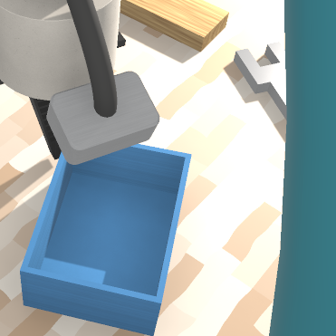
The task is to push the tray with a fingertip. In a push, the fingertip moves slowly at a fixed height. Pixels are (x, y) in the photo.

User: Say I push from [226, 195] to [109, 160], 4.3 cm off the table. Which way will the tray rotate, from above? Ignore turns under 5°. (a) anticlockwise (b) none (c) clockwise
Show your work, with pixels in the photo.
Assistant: In the photo, it goes mostly left.
The center of mass is at [108, 233]. Projected to the push's height, it's at [110, 212].
The push's line passes above the center of mass.
Pushing left, above the center of mass, turns it counterclockwise.
Answer: a
